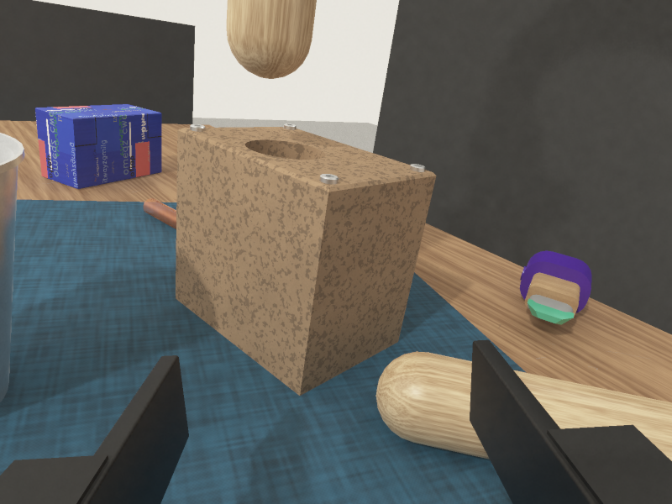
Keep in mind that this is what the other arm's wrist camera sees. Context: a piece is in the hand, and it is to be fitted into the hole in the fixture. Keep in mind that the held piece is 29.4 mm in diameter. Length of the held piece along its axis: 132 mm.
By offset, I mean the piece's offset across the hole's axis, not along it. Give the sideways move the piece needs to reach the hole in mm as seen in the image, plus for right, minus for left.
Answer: +9.6 mm
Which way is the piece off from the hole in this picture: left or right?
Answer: left
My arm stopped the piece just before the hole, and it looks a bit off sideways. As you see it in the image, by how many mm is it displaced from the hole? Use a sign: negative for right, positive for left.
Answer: +9.6 mm
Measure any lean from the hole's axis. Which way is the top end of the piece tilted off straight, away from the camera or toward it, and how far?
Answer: Toward the camera, 3.6 degrees
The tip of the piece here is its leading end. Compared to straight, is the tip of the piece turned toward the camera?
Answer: No
